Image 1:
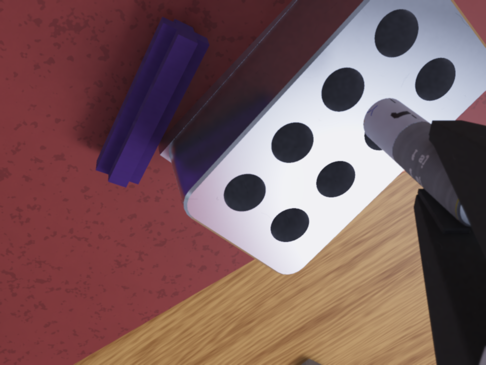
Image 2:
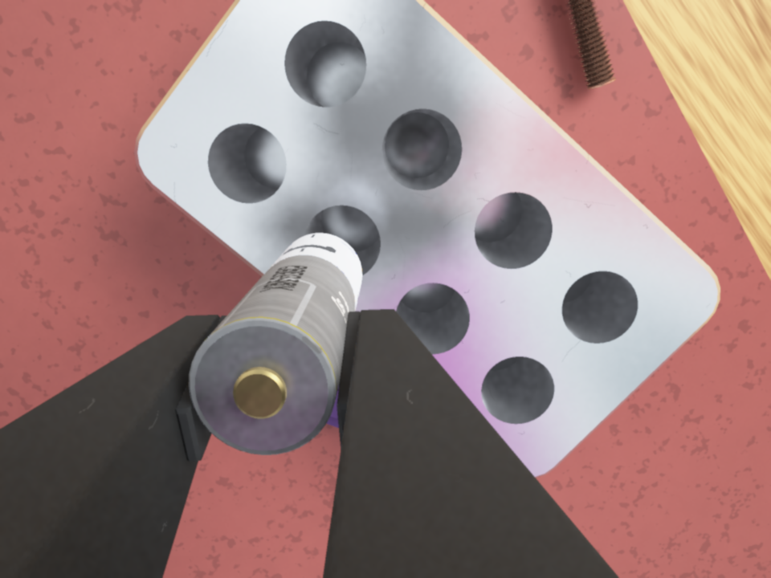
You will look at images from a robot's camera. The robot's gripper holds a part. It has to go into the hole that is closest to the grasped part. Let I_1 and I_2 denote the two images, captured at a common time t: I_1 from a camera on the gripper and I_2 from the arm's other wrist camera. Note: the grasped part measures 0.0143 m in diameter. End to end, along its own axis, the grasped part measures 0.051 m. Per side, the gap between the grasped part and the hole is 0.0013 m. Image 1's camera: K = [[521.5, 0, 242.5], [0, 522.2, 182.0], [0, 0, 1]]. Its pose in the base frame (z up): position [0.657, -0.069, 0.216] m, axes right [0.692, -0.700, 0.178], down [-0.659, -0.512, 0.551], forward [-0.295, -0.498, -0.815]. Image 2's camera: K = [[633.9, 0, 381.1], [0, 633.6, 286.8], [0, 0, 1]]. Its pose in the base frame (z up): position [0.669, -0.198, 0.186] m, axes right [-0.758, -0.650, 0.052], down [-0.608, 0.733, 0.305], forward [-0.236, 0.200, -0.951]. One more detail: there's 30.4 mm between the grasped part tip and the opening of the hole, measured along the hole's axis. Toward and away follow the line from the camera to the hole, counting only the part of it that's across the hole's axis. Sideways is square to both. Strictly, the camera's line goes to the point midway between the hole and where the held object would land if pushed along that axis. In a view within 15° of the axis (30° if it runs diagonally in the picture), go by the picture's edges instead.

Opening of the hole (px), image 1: (343, 90)
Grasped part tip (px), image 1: (383, 119)
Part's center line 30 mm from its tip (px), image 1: (437, 162)
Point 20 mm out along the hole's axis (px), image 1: (367, 110)
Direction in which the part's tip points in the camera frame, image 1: [-0.24, -0.49, 0.84]
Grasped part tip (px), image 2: (320, 273)
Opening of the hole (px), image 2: (342, 243)
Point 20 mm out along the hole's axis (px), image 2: (333, 262)
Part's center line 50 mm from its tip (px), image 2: (261, 390)
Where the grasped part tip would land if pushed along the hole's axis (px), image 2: (336, 242)
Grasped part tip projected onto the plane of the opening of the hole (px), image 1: (344, 86)

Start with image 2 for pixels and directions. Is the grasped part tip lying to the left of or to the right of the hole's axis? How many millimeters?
Left, 1 mm

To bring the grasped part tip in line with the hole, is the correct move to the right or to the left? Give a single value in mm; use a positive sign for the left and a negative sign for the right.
-1
